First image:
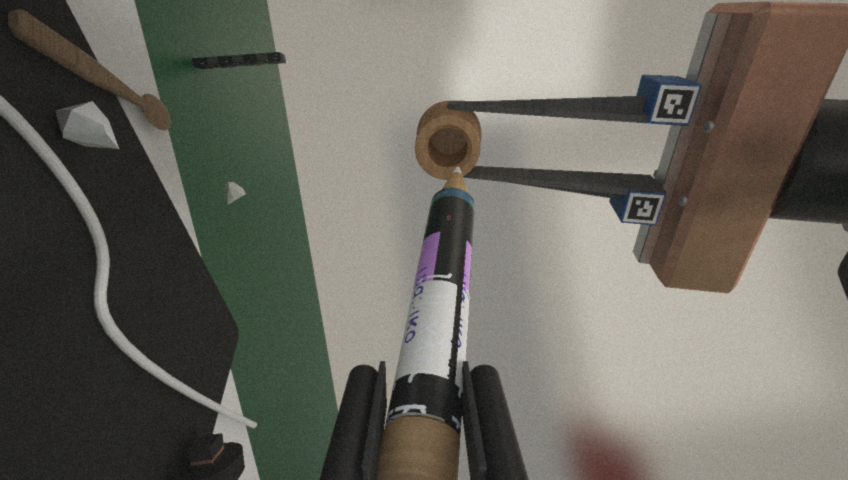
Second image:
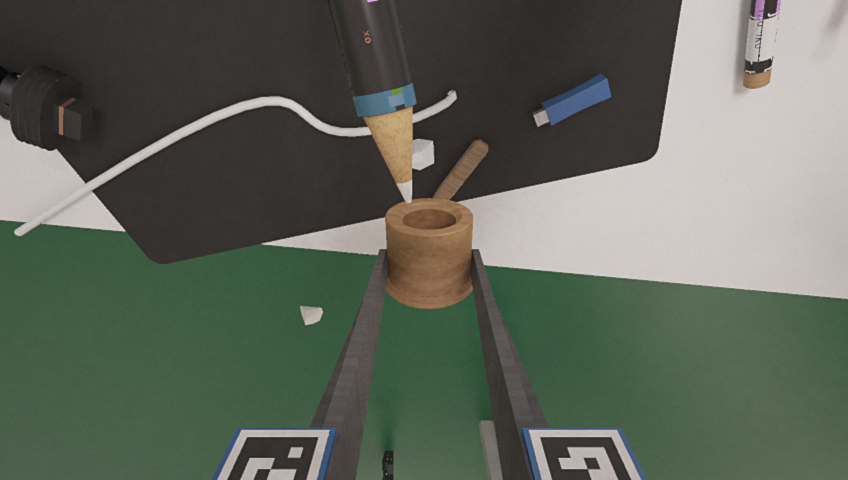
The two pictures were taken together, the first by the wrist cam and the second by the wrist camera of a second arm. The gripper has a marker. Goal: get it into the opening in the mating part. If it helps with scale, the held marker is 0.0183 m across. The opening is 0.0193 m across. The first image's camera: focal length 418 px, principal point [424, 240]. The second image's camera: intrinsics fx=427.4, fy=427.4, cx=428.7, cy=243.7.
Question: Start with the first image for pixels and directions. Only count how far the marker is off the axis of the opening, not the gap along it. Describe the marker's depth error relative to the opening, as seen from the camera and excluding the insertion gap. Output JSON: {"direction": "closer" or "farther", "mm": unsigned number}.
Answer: {"direction": "farther", "mm": 6.7}

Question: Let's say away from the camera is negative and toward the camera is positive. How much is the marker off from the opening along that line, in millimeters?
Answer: -6.7 mm

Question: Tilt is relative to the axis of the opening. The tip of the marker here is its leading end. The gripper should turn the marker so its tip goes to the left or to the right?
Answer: So the tip goes to the left.

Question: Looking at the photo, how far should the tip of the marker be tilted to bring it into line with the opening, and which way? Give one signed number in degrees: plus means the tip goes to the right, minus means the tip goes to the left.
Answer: -2.5°

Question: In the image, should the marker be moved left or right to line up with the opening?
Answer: Left

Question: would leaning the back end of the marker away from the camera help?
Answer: no

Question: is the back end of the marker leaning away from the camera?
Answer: yes

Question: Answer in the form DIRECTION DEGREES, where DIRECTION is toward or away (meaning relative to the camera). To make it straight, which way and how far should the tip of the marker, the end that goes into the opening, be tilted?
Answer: away 11.3
